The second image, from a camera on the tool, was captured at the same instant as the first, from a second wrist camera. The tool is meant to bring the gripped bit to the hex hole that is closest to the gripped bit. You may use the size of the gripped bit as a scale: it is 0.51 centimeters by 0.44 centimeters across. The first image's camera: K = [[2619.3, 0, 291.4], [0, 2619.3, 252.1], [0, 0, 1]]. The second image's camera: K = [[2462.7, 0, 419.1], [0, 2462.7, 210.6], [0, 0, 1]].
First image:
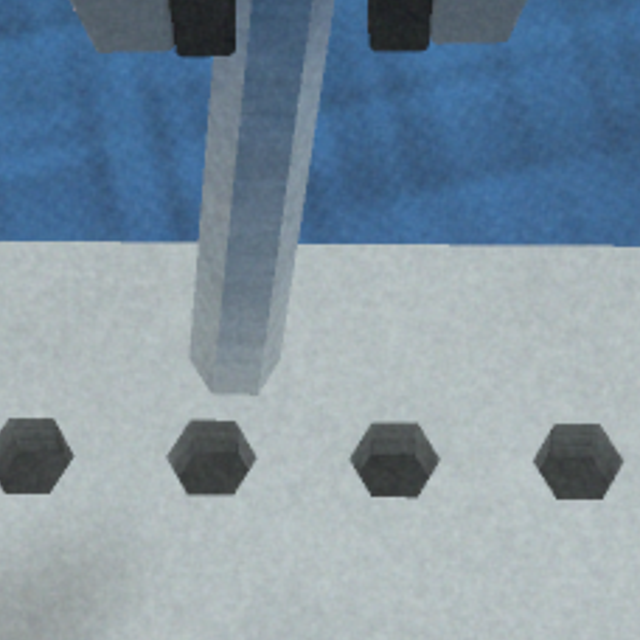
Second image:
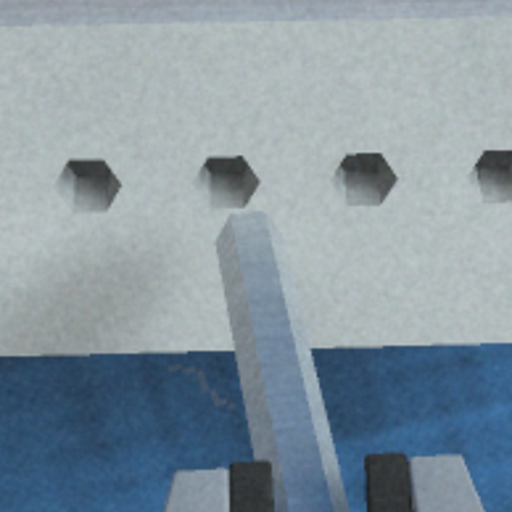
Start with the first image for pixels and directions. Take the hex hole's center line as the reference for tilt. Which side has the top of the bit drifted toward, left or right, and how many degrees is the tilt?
Right, 5°
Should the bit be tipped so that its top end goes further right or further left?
left
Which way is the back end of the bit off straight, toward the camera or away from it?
Away from the camera, by 4°.
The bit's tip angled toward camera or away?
toward
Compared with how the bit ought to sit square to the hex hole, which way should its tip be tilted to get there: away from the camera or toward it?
Away from the camera
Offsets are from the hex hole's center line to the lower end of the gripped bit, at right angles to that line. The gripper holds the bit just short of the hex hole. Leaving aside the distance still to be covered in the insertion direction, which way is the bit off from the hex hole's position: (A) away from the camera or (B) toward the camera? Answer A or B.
A
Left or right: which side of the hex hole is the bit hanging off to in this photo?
right
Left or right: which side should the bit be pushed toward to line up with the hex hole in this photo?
left
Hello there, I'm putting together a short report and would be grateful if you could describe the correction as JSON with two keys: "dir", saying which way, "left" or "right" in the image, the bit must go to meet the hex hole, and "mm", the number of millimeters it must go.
{"dir": "left", "mm": 2.0}
